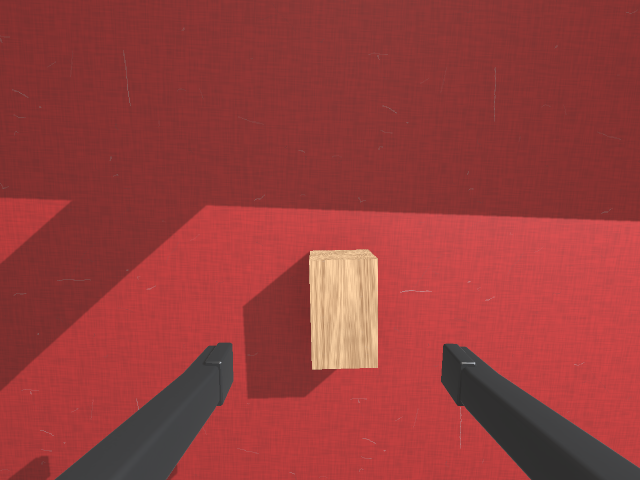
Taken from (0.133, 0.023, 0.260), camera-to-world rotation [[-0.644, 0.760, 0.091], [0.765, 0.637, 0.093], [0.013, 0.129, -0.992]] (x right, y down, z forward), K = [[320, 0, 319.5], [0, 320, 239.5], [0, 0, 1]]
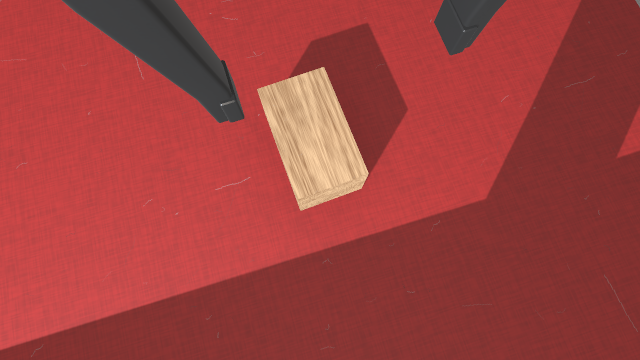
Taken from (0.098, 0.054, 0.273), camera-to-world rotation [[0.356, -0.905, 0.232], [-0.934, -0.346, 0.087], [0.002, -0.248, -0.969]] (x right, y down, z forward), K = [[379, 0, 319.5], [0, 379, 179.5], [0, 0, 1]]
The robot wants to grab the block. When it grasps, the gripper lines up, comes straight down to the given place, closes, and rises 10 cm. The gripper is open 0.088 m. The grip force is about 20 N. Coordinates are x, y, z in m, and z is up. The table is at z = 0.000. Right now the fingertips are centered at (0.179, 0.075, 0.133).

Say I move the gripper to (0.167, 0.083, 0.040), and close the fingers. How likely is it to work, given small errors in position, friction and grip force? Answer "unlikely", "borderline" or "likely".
borderline
